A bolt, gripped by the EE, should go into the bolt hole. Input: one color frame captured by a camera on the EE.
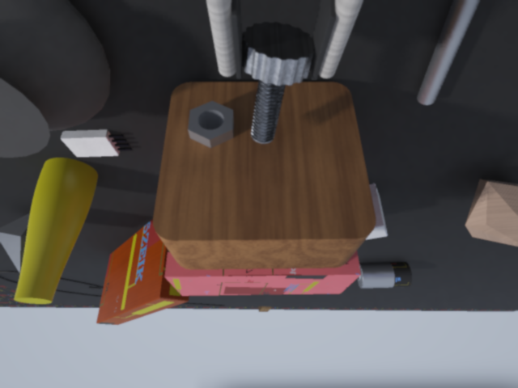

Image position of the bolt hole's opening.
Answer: (210, 119)
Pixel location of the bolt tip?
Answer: (262, 136)
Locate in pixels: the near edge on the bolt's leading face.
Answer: (264, 144)
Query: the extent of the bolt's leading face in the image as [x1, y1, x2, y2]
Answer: [251, 128, 273, 144]
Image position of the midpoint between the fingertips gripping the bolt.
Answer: (276, 61)
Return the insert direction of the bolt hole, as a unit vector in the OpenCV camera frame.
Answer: [-0.01, 0.47, 0.88]
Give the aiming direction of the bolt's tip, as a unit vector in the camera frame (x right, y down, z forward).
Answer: [-0.12, 0.61, 0.78]
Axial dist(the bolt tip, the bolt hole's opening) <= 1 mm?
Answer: Yes
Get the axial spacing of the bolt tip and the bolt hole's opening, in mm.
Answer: 0.9 mm
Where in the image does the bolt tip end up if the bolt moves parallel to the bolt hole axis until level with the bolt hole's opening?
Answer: (262, 137)
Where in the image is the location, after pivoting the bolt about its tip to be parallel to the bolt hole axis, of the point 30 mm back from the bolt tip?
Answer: (265, 61)
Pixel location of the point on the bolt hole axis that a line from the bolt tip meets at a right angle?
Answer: (210, 117)
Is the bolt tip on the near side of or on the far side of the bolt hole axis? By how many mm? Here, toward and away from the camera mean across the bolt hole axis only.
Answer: Near side, 9.3 mm
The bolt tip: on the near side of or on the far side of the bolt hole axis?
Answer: Near side
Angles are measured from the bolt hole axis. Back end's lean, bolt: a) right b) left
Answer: a
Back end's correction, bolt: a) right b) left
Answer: b
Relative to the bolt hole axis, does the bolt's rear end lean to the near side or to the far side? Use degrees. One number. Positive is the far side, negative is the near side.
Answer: +9
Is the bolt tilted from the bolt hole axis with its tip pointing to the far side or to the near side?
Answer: Near side
